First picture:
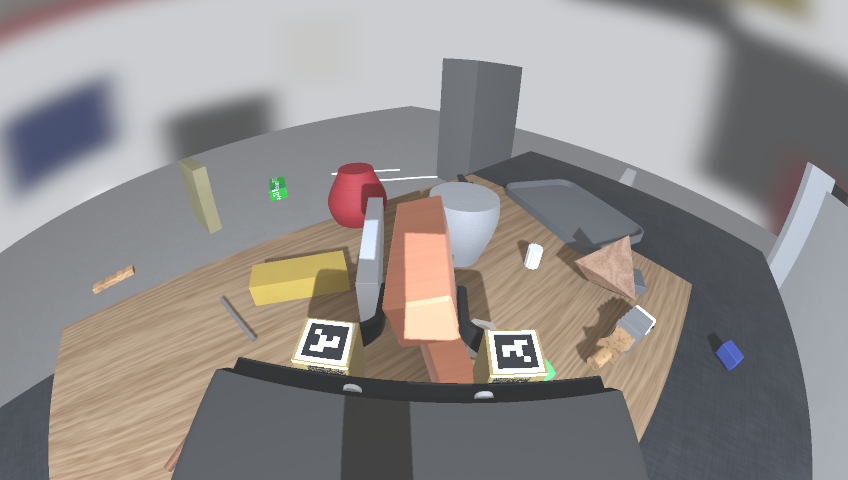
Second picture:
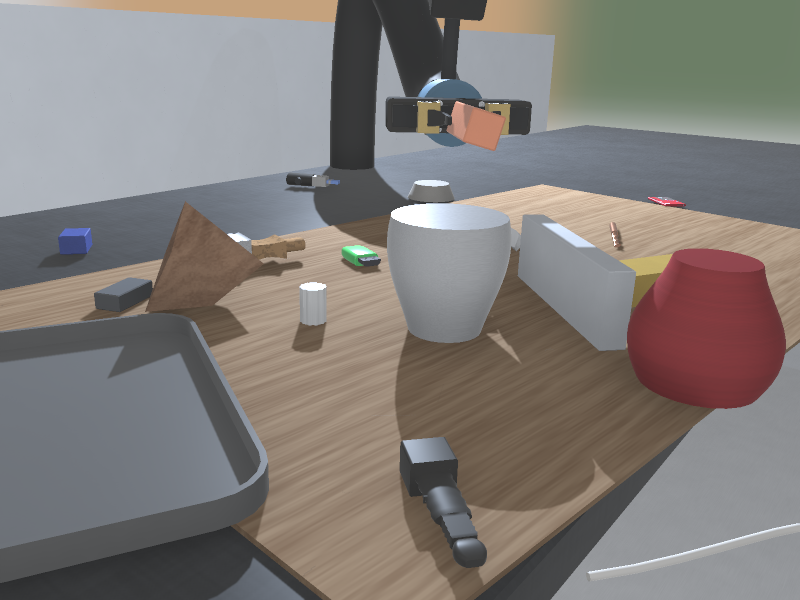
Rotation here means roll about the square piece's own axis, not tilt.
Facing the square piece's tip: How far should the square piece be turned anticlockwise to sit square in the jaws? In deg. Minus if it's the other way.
15.5
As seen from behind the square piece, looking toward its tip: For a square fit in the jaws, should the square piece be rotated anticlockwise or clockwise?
clockwise
